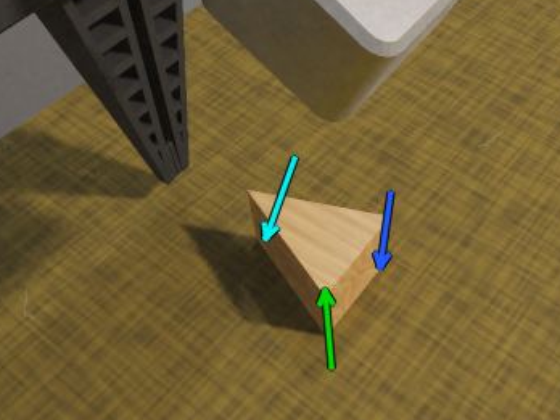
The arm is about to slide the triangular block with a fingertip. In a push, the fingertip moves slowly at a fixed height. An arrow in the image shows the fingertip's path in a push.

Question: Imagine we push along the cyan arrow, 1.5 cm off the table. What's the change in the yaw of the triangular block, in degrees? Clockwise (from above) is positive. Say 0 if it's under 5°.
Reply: -33
